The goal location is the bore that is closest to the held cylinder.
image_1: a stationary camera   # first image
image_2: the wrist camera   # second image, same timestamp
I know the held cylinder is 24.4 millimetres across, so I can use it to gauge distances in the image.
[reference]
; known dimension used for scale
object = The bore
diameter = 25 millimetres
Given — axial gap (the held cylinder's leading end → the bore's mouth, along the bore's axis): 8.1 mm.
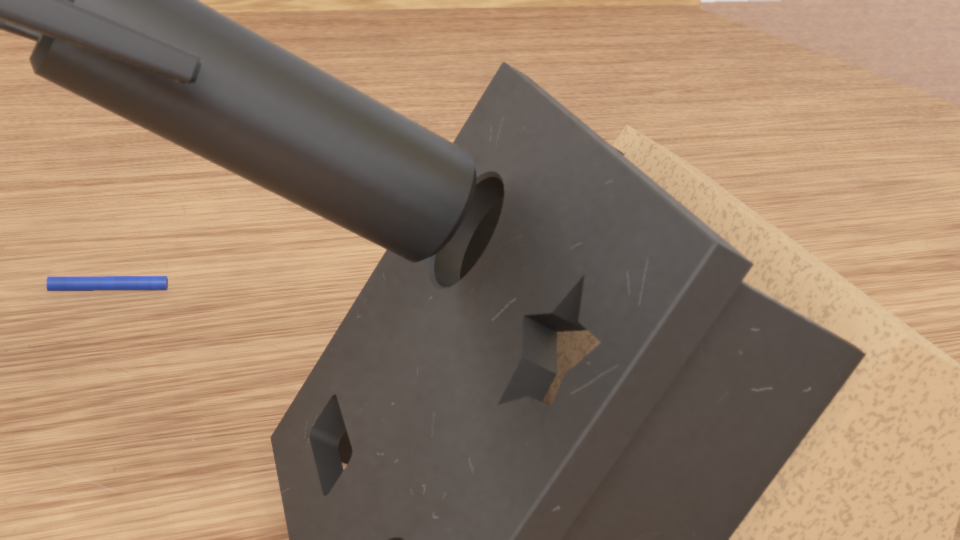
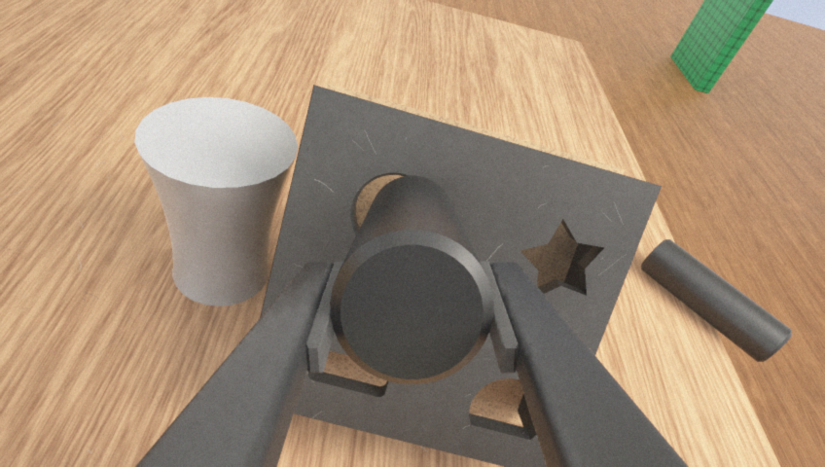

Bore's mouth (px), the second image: (393, 215)
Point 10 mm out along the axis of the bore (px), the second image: (392, 221)
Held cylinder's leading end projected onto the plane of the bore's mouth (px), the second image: (411, 211)
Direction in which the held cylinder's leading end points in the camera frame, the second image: [0.00, -0.23, 0.97]
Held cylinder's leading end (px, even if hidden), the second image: (411, 216)
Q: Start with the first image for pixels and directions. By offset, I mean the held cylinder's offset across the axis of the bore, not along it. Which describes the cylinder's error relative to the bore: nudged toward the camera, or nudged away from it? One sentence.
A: It's nudged toward the camera.
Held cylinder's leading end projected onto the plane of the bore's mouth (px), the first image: (478, 227)
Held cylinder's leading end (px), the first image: (445, 209)
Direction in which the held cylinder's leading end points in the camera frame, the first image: [0.81, 0.41, 0.42]
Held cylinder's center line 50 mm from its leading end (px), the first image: (215, 88)
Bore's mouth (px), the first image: (465, 229)
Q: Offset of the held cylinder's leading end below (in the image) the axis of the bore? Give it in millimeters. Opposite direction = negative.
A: -1.7
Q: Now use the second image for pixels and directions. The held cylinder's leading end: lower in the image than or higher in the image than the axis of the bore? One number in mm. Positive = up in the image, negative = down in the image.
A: 1.3
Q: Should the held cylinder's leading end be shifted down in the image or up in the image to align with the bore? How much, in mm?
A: Down, 1.3 mm
